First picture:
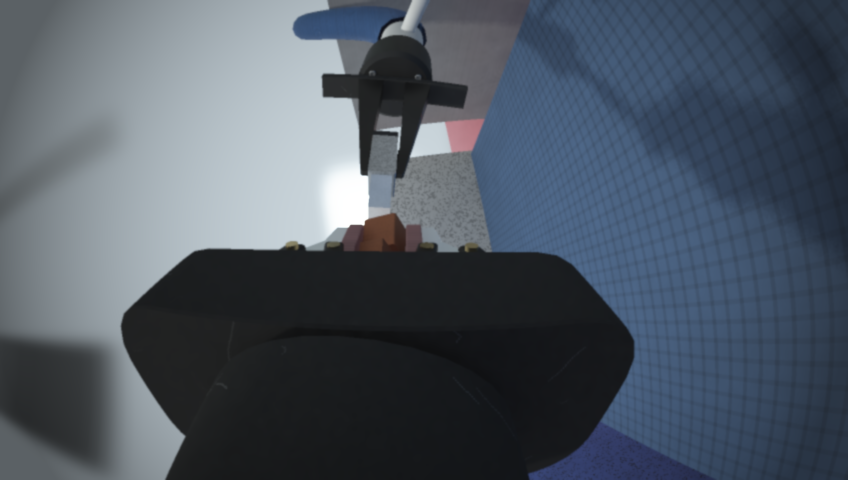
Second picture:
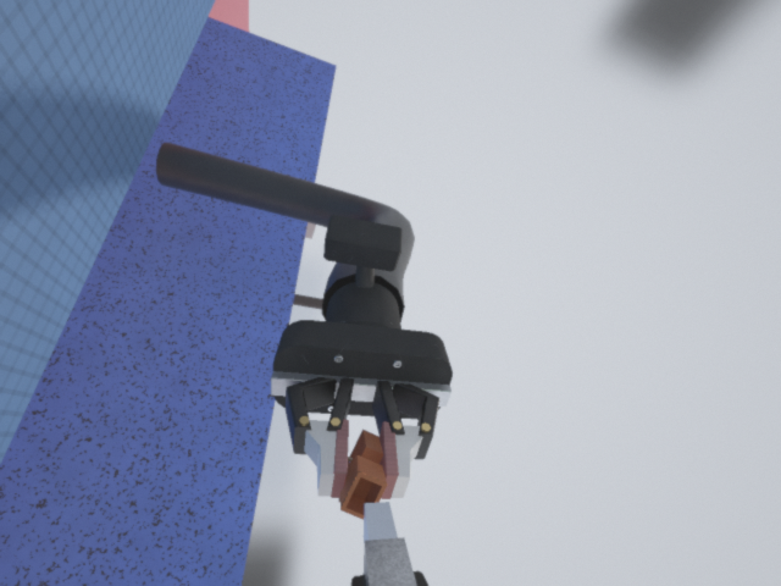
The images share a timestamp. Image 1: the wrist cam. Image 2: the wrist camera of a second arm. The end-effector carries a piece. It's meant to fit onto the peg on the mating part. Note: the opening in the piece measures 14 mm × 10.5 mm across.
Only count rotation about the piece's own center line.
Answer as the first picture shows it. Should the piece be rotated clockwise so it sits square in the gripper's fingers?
yes

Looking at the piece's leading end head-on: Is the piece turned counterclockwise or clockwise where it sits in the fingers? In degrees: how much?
21° clockwise

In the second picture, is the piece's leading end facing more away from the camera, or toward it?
toward

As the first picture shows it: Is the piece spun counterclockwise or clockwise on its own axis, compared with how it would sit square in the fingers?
counterclockwise

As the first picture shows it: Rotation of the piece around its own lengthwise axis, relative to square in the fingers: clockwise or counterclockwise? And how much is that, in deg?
21° counterclockwise
